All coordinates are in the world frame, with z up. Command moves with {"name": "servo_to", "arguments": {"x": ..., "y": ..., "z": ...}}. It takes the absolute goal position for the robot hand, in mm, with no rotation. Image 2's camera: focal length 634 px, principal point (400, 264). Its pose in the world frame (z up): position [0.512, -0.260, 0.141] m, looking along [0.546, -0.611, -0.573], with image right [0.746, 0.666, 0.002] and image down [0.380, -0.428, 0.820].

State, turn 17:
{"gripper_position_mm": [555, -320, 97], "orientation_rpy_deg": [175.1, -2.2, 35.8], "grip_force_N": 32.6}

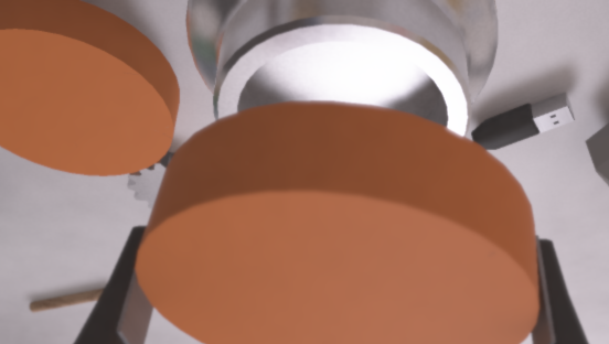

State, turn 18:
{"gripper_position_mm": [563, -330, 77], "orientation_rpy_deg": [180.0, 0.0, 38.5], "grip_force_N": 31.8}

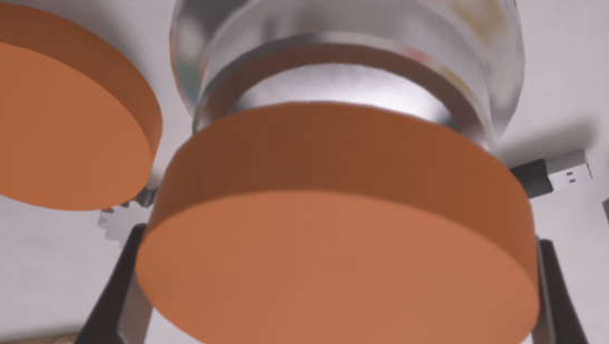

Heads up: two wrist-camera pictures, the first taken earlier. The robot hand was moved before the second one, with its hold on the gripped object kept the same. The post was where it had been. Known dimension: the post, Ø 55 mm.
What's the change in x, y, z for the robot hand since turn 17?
[8, -10, -20]
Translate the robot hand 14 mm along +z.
{"name": "servo_to", "arguments": {"x": 563, "y": -330, "z": 91}}
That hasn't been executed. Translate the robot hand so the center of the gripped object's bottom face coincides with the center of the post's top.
{"name": "servo_to", "arguments": {"x": 562, "y": -331, "z": 61}}
